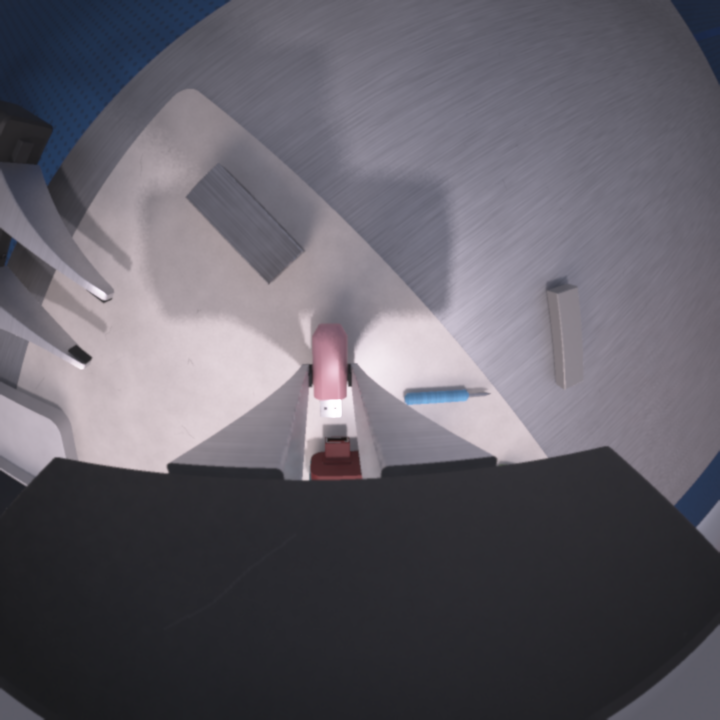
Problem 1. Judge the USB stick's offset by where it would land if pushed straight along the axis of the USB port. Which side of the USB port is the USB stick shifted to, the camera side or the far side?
The camera side, 2 mm.
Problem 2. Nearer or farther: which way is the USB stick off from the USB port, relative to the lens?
Nearer
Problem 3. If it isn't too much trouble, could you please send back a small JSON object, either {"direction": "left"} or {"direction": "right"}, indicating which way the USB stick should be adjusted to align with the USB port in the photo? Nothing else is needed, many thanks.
{"direction": "right"}
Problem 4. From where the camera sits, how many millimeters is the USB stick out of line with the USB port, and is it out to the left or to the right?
4 mm, to the left
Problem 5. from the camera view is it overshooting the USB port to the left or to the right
to the left
